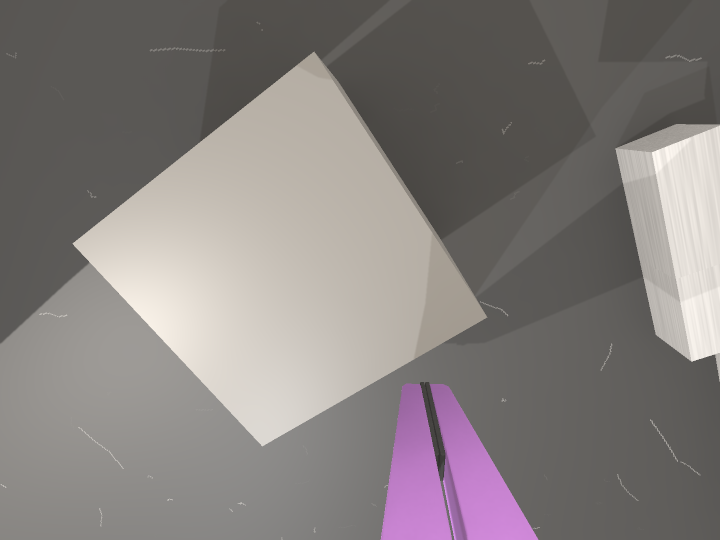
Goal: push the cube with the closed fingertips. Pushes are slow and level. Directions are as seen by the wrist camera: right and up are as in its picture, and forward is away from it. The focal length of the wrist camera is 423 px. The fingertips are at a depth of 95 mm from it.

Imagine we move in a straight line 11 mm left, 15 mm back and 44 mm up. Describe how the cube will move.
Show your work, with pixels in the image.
The push goes from (424, 393) to (375, 183).
In the image, it goes mostly up.
The center of mass is at (305, 241). Projected to the push's height, it's at (309, 233).
The push's line passes right of the center of mass.
Pushing up, right of the center of mass, turns it counterclockwise.
Answer: It slides, and turns counterclockwise by about 35° (seen from above).

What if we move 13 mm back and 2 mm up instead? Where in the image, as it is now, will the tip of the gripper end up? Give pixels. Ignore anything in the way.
(432, 403)

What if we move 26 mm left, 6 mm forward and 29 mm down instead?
(309, 508)
